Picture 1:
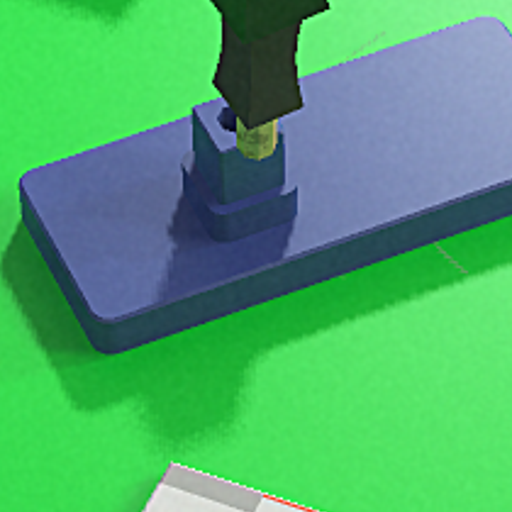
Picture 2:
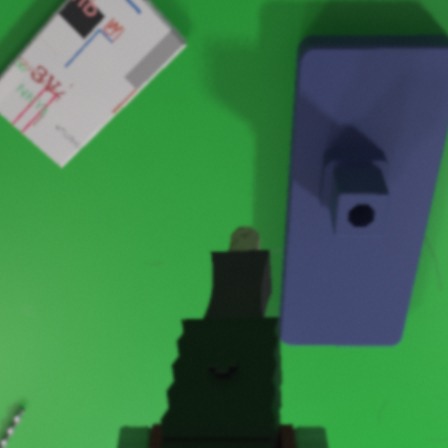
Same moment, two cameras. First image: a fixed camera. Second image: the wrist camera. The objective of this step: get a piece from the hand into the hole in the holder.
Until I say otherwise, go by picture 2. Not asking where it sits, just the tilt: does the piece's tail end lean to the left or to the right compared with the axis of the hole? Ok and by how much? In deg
Left, 4°
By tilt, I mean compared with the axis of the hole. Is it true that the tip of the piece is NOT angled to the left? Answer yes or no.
yes
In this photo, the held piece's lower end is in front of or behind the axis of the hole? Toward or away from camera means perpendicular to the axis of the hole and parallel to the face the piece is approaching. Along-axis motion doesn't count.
In front
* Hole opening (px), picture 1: (237, 118)
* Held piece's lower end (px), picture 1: (256, 145)
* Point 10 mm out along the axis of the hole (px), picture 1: (236, 76)
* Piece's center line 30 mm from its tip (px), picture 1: (259, 15)
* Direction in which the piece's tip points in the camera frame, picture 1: [0.05, 0.61, 0.79]
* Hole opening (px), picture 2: (361, 215)
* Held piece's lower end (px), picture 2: (245, 238)
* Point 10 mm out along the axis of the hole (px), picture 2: (367, 238)
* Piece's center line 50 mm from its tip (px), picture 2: (226, 416)
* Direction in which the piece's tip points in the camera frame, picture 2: [0.10, -0.65, 0.75]
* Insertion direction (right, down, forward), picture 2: [0.04, -0.64, 0.76]
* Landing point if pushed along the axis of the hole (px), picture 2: (245, 182)
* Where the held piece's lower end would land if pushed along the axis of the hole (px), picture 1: (259, 249)
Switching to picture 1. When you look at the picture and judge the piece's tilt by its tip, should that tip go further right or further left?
The tip should go further right.
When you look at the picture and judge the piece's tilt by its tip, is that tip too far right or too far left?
The tip is too far left.
